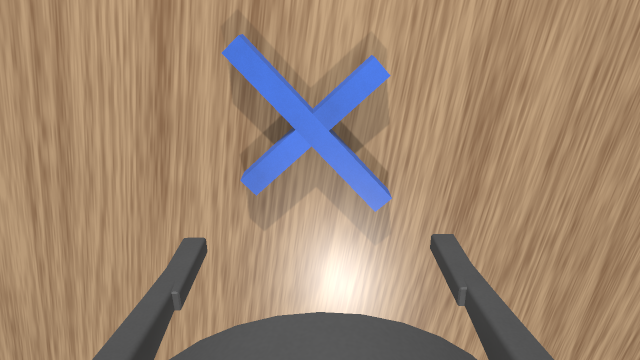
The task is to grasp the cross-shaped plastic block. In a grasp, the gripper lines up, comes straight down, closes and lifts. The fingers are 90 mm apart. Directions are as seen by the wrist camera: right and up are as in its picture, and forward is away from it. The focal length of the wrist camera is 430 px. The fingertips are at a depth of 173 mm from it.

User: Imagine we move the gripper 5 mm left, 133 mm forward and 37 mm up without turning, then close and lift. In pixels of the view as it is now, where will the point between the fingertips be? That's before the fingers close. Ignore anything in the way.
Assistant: (312, 164)

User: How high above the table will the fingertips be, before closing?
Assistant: 10 mm

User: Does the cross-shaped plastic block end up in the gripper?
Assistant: Yes.
